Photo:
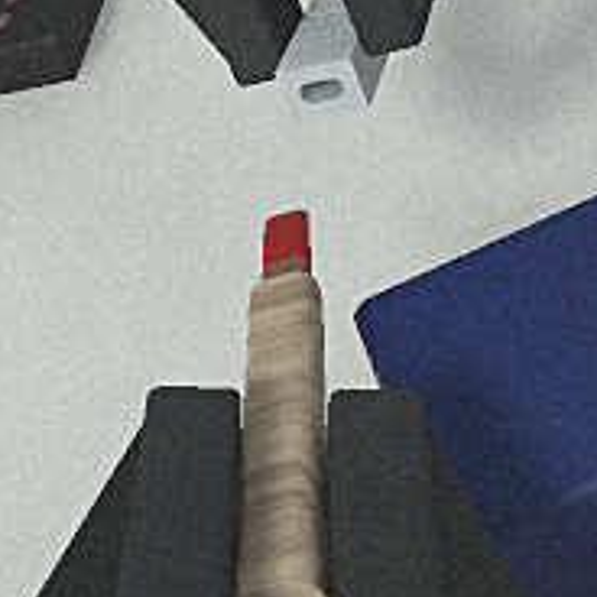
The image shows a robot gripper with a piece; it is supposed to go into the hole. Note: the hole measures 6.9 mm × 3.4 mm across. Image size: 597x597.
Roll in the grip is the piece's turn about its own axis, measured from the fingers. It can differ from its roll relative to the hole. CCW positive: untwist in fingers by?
-20°

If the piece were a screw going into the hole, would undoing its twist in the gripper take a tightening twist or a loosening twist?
It would take a tightening twist of 20 degrees.

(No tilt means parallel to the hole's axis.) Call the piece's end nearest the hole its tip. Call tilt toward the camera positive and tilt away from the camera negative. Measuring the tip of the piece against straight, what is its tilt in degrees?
-9°

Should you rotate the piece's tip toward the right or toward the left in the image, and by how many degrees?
Toward the right, 11°

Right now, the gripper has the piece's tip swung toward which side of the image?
Left

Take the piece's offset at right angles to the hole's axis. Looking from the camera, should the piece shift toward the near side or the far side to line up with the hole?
Near side

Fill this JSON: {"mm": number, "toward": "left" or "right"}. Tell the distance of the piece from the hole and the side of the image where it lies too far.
{"mm": 2.3, "toward": "right"}

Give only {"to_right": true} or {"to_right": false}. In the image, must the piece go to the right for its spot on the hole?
{"to_right": false}
